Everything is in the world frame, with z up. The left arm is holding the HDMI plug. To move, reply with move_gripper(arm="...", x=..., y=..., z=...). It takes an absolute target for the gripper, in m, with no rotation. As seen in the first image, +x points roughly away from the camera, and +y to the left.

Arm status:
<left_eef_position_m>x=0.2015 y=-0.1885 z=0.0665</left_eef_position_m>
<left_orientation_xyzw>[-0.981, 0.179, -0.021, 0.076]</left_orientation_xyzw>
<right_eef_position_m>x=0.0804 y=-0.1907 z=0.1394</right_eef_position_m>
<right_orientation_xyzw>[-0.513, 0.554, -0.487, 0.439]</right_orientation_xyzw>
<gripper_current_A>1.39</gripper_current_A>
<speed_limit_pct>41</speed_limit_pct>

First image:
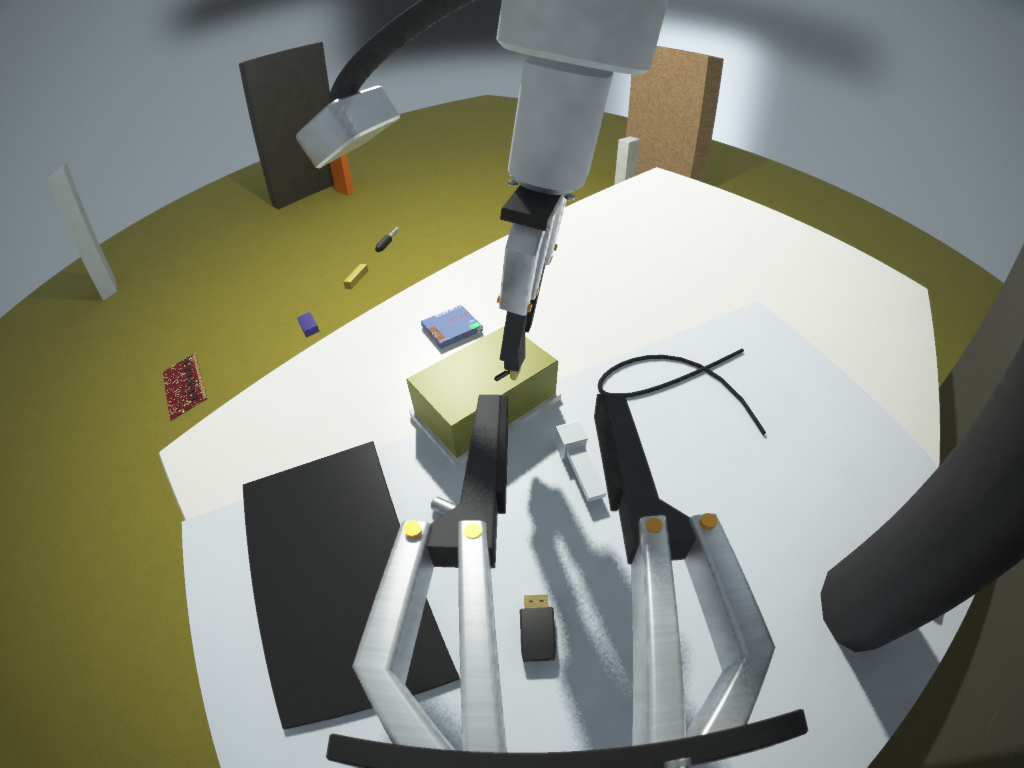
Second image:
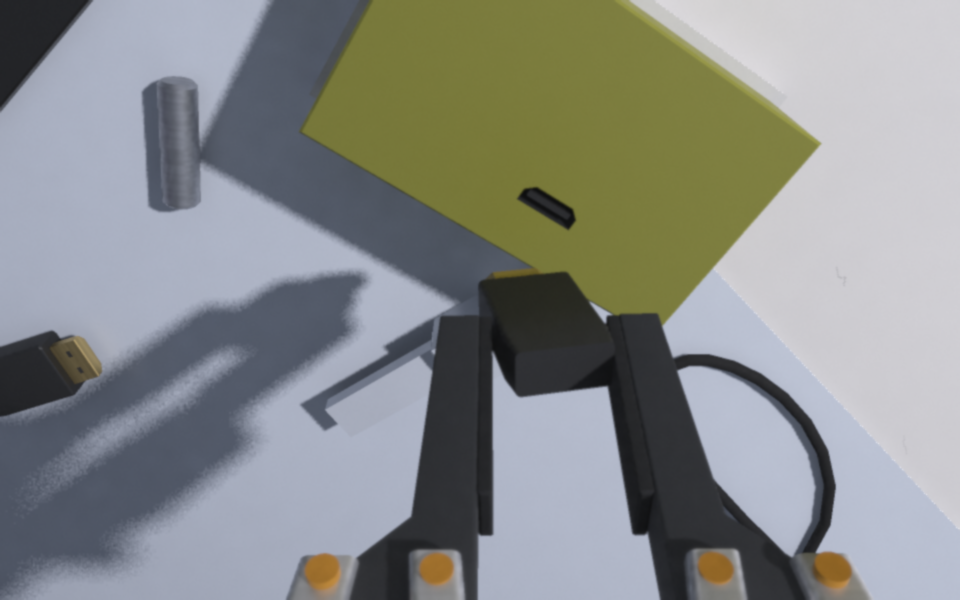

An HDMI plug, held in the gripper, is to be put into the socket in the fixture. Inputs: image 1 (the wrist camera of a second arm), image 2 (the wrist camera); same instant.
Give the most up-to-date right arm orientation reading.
[-0.513, 0.554, -0.487, 0.439]

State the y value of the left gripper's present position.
-0.1885 m

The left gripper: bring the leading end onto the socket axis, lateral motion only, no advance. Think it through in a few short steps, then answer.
Now at x=0.2015 y=-0.1885 z=0.0665
Move by x=0.0121 y=0.0085 z=0.0000
x: 0.2015 + 0.0121 = 0.2136
y: -0.1885 + 0.0085 = -0.1800
z: 0.0665 + 0.0000 = 0.0665
So: move_gripper(arm="left", x=0.2136, y=-0.1800, z=0.0665)
